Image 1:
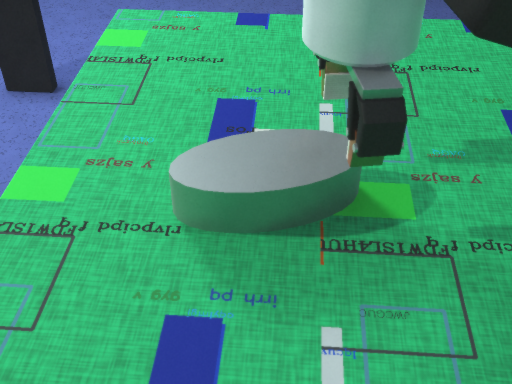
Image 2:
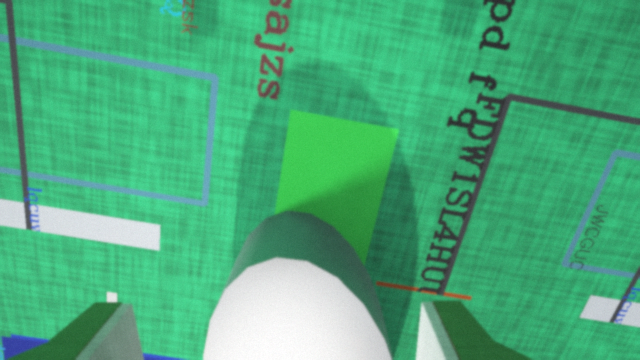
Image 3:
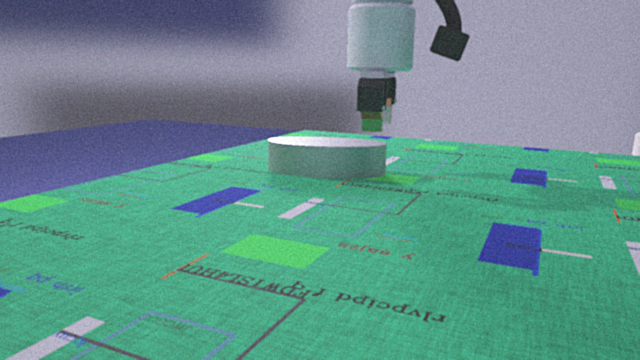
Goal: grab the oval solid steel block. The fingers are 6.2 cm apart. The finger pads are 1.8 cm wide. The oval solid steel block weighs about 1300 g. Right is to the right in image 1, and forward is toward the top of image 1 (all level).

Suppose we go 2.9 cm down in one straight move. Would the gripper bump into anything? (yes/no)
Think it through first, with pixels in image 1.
Path of the gripper's tip: (349, 126) to (344, 166)
Height above the table: 4.7 cm to 1.7 cm
Nothing is in the way.
Answer: no
